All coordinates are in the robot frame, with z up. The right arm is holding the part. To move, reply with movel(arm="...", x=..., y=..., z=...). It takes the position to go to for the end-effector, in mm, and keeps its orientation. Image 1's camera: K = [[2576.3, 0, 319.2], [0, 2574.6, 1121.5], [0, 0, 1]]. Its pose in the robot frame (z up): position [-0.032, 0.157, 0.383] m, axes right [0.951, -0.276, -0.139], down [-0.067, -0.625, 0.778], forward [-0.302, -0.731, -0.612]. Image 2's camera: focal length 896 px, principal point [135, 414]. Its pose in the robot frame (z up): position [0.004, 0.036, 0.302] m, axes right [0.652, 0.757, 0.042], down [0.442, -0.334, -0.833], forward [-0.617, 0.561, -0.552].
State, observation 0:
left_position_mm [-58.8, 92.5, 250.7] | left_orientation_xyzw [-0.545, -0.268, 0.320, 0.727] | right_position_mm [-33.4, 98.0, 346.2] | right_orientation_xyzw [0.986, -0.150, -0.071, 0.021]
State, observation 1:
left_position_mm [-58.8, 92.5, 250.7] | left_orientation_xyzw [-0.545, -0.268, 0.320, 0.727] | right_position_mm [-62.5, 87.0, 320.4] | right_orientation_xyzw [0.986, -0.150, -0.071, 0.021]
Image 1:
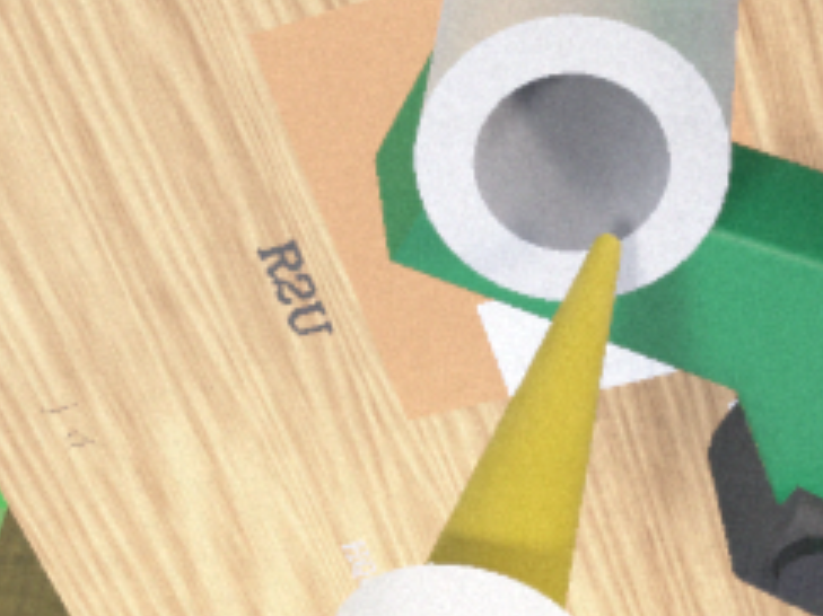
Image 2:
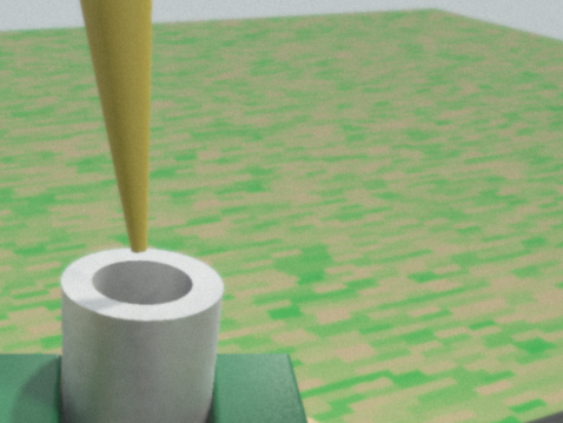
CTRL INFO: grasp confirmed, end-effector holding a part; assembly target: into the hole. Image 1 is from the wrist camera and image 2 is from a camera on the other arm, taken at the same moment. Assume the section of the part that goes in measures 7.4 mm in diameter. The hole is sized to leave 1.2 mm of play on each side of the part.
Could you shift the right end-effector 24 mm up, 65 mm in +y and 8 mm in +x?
movel(arm="right", x=-54.5, y=152.0, z=344.4)
